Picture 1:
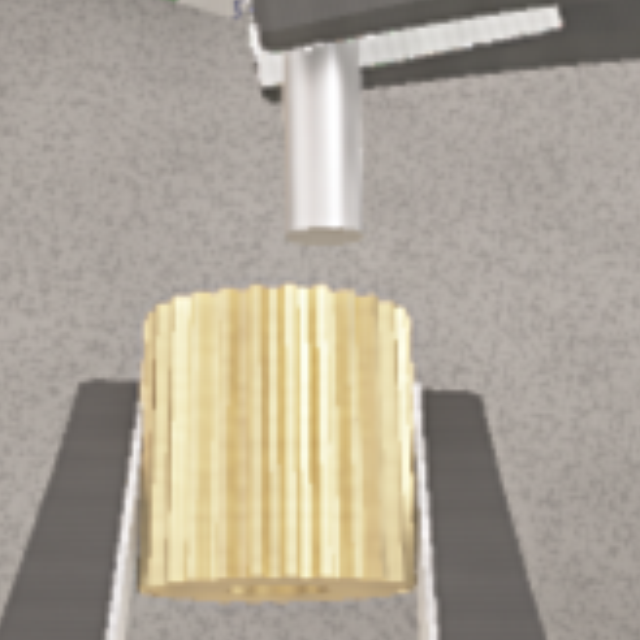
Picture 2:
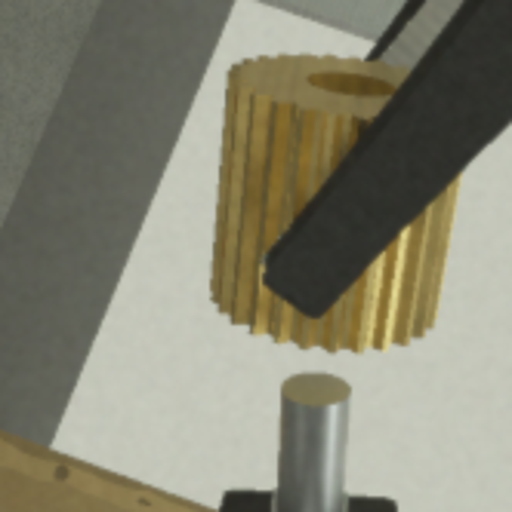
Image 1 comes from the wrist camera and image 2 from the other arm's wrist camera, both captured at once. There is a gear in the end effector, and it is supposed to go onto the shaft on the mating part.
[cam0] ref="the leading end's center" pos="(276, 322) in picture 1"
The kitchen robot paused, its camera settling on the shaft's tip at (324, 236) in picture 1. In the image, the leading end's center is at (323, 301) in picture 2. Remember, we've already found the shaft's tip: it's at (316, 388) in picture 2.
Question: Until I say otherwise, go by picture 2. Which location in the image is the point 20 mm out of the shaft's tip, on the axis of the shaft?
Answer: (327, 197)
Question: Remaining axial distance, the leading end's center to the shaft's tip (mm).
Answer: 8 mm
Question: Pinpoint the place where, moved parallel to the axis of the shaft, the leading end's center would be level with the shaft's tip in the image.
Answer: (319, 368)
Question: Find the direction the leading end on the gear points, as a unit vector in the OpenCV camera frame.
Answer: [-0.12, 0.89, 0.43]
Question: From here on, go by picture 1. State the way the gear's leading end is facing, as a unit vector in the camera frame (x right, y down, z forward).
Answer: [-0.01, -0.92, 0.39]
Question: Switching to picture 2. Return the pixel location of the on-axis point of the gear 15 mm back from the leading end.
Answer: (342, 157)
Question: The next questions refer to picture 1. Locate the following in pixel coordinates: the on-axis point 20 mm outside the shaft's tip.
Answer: (328, 469)
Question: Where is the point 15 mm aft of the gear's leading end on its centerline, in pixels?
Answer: (277, 500)
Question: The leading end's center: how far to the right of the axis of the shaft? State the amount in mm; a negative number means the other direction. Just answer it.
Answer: -4
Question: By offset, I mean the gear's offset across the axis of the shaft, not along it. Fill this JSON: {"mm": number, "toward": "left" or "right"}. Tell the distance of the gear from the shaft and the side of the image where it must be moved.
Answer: {"mm": 4, "toward": "right"}
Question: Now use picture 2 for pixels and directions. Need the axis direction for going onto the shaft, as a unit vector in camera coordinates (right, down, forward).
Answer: [-0.06, 0.90, 0.43]
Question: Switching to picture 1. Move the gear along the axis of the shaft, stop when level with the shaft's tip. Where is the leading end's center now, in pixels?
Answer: (276, 236)
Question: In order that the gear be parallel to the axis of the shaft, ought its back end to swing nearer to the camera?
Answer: no
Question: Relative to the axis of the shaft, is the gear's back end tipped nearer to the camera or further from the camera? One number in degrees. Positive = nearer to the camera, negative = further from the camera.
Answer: 3.6
